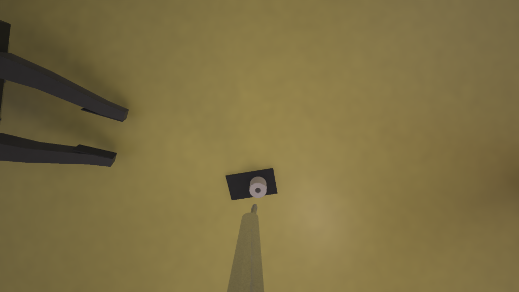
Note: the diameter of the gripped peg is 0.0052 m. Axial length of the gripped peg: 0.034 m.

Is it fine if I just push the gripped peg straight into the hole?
Not yet. Swing the gripped peg's back end 5° right and 3° to the near side, pivoting on its tip. Move the gripped peg 2.0 mm right and 4.0 mm to the near side. Then slide it straight in.
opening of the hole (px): (257, 190)
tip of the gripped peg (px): (255, 205)
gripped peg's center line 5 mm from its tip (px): (254, 208)
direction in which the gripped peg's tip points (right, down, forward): [0.11, -0.34, 0.93]
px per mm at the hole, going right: 1.0
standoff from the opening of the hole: 19.4 mm
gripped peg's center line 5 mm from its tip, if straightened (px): (254, 208)
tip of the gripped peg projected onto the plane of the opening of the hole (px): (255, 193)
